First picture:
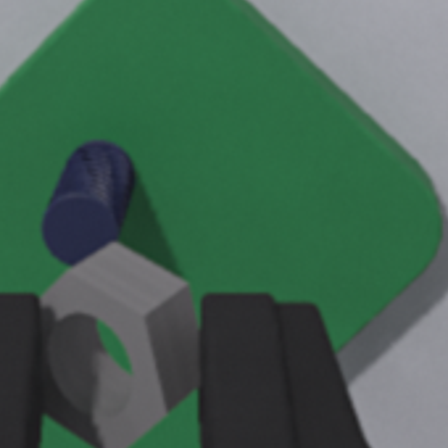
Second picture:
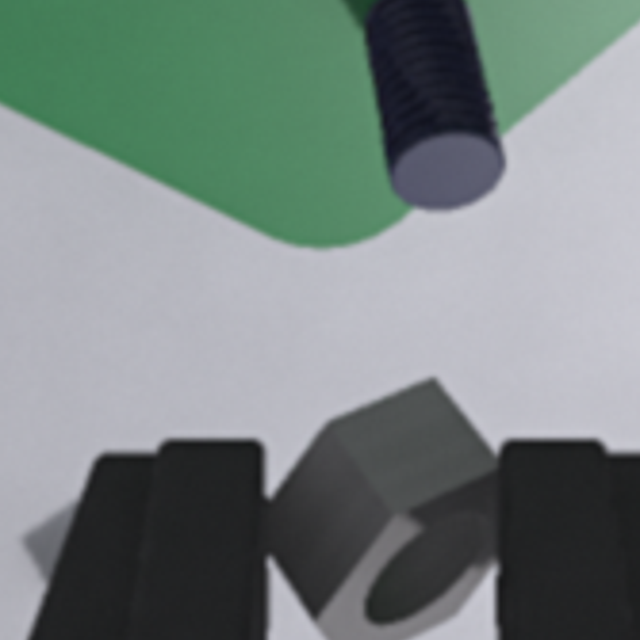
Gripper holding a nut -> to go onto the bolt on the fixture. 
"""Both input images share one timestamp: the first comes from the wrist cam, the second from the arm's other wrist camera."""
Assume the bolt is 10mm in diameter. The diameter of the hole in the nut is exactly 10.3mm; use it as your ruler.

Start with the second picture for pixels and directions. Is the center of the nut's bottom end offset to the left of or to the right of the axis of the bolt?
Left

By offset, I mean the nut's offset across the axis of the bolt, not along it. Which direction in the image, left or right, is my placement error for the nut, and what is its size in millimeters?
Left, 10.5 mm
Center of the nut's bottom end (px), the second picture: (358, 474)

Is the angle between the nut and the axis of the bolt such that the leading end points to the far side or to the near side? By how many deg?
Near side, 4.6 deg

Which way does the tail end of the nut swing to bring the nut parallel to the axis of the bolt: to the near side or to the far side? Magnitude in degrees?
Near side, 4.6 deg
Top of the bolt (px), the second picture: (447, 173)
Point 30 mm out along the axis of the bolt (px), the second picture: (515, 505)
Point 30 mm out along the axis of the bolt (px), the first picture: (29, 364)
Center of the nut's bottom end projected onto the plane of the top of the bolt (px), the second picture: (322, 200)
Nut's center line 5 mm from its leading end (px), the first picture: (109, 350)
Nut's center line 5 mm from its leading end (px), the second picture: (397, 528)
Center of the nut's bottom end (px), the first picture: (137, 329)
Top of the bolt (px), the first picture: (79, 231)
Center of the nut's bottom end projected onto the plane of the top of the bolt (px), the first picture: (162, 223)

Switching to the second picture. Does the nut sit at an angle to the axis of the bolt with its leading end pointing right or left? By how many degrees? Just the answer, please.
Left, 26.0 deg

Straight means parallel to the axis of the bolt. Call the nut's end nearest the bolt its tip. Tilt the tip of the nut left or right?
Right
